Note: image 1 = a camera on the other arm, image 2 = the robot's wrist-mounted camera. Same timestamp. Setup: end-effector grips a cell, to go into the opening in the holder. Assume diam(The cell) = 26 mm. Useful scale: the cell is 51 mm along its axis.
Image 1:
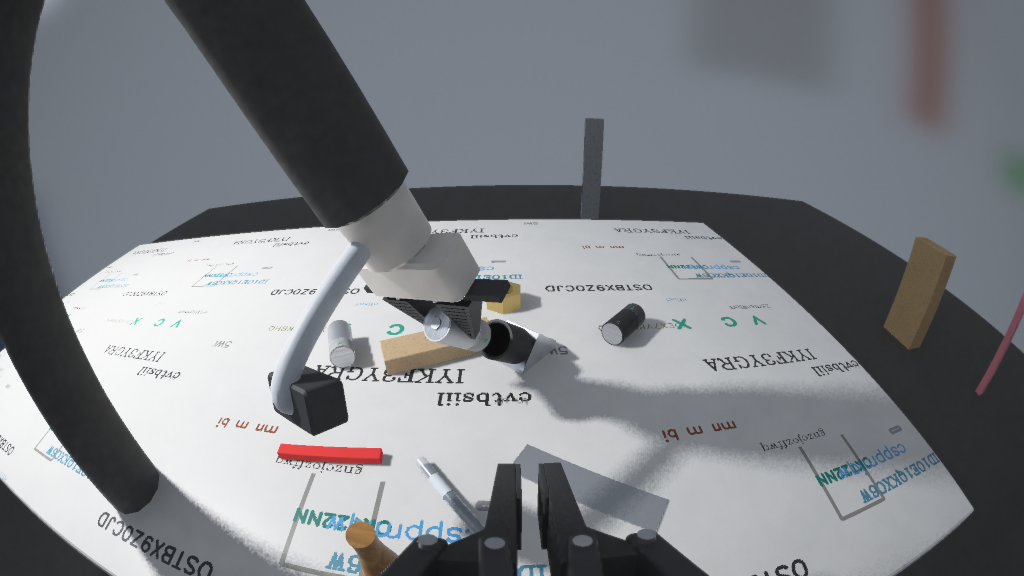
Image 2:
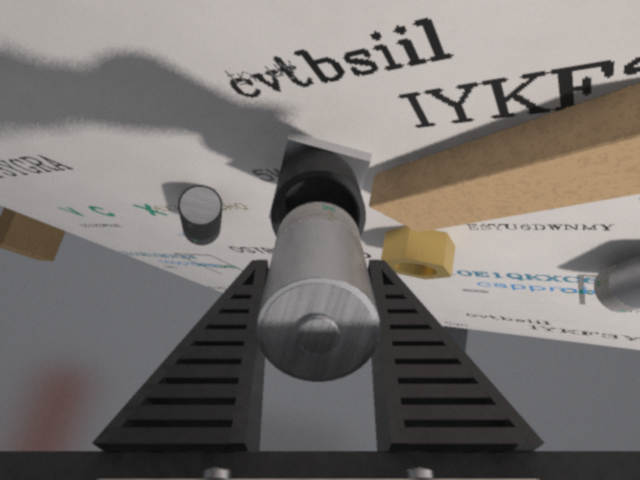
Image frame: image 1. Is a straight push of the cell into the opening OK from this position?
Yes. It's lined up and straight, so slide it straight in.

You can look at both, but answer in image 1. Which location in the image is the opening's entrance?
(494, 339)

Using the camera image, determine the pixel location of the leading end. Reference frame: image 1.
(477, 335)

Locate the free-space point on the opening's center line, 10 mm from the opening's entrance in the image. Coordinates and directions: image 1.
(487, 337)

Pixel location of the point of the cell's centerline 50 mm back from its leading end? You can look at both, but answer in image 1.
(436, 323)

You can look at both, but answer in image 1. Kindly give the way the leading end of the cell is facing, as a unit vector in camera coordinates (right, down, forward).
[0.50, 0.26, 0.83]

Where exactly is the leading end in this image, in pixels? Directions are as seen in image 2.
(318, 241)

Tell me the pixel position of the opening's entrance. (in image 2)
(318, 217)

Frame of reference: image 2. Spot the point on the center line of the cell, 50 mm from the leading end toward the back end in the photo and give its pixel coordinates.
(318, 333)

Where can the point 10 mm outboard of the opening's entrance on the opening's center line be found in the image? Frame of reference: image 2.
(318, 226)

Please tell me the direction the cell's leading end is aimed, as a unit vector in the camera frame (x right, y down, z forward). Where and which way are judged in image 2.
[0.00, -0.38, 0.92]

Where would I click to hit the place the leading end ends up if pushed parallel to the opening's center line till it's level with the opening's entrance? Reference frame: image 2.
(318, 215)

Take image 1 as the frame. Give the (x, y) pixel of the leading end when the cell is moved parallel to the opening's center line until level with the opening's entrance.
(494, 340)

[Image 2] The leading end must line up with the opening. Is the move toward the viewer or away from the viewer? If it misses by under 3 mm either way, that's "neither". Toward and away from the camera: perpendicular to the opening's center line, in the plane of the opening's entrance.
neither

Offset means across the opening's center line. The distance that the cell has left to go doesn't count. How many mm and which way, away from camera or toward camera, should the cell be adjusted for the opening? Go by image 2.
0.8 mm away from the camera.
